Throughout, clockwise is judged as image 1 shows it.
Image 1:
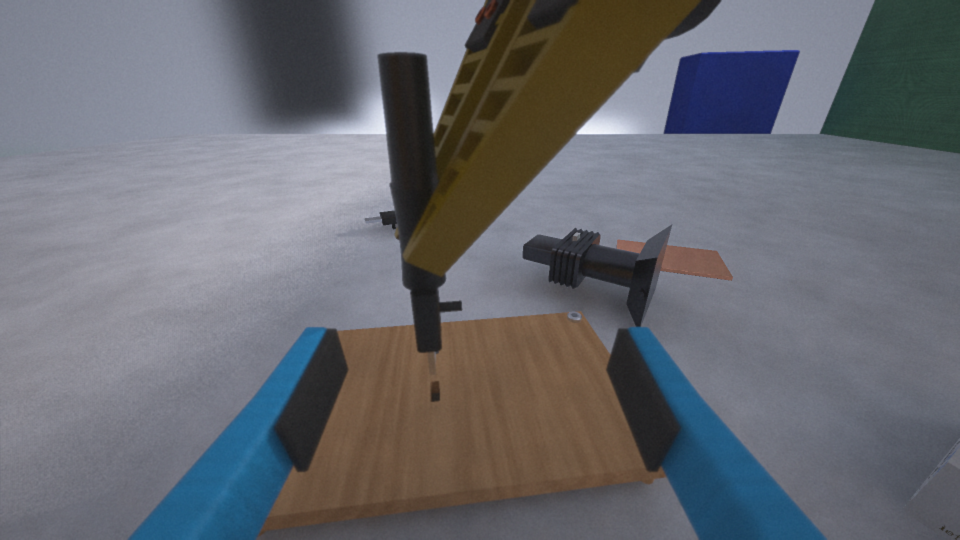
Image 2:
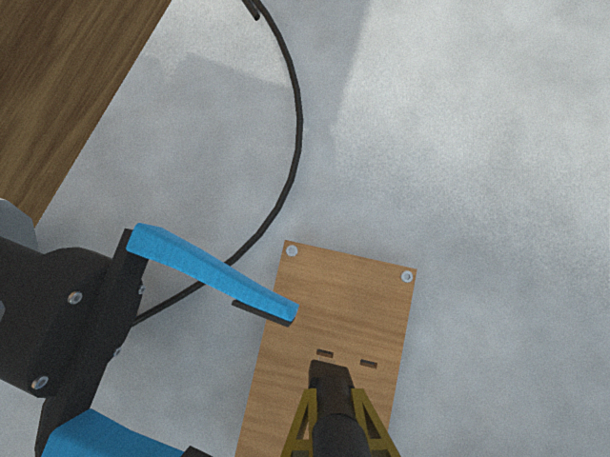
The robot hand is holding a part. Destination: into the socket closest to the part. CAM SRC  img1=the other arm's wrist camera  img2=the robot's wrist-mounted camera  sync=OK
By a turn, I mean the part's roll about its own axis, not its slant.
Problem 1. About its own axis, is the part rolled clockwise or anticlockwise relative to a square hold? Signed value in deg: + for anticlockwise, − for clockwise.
-13

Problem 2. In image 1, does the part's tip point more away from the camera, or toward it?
Away

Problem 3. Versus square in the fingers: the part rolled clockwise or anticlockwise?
Clockwise
